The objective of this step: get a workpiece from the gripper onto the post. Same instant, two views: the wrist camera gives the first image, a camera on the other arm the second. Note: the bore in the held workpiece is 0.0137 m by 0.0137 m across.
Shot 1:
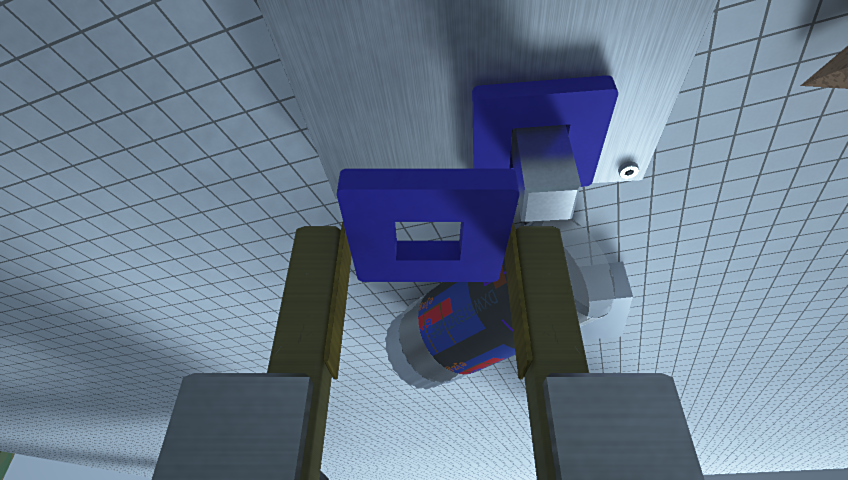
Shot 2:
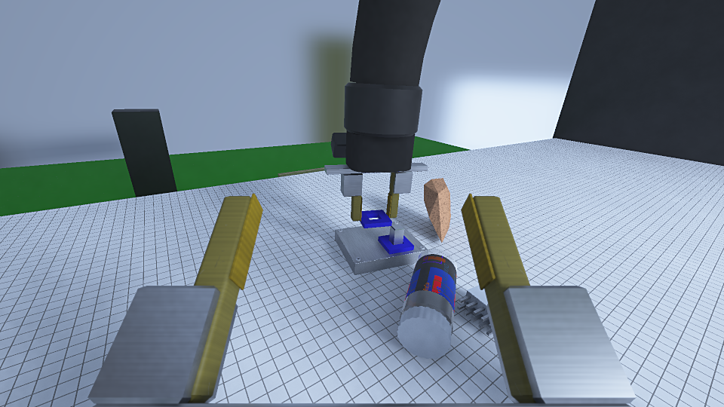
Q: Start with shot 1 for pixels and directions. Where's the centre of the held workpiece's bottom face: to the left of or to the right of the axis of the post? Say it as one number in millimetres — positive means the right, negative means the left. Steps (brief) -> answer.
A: Leading end at (428, 221), post at (550, 206)
Gap along the axis ≈ 8.0 mm
Pushed straight on, it lands at (428, 192)
Its miss has a component of 119.9 px to the left
Scale that way ≈ 4.55 px/mm
Offset = 119.9 / 4.55 = 26.4 mm
Final answer: -26.4
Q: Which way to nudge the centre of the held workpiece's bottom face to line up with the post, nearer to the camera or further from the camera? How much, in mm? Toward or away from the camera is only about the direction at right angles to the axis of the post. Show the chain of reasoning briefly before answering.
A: Shot 1: leading end at (428, 221), post at (550, 206)
Shot 2: leading end at (373, 220), post at (397, 226)
Let g be the gap along the axis, d the offset away from shot 1's camera, and s the offset to the right in shot 1
s ≈ -26.3 mm
In shot 1 it looks -1.9 mm out along the axis: 0.79 g + 0.6 d + 0.09 s = -1.9
In shot 2 it looks 3.7 mm out along the axis: 0.89 g - 0.38 d + 0.26 s = 3.7
Solving: g = 7.8 mm, d = -9.5 mm
Final answer: 9.5 mm further
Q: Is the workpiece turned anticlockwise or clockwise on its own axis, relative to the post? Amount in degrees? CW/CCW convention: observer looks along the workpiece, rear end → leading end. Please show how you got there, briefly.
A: Across its leading end, its midline runs from (350, 221) to (505, 221)
Matched to the post, that would run from (352, 225) to (506, 217)
So it's rolled about 5° clockwise
Final answer: 5° clockwise
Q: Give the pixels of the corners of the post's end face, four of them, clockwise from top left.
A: (528, 192), (577, 189), (569, 219), (524, 221)
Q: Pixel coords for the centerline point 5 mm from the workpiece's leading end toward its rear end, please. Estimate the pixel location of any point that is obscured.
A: (428, 241)
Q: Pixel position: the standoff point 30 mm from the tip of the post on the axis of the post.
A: (574, 330)
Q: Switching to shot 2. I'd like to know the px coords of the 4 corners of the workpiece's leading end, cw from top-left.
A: (356, 215), (382, 213), (392, 226), (363, 228)
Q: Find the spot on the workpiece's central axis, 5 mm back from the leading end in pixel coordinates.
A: (373, 216)
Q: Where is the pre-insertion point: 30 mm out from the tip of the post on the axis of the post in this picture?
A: (400, 202)
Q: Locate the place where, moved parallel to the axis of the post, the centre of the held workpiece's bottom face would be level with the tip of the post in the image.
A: (373, 226)
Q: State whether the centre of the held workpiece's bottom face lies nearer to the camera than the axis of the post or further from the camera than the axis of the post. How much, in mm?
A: 6.0 mm nearer
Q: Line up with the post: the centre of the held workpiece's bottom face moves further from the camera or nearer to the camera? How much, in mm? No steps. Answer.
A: 6.0 mm further
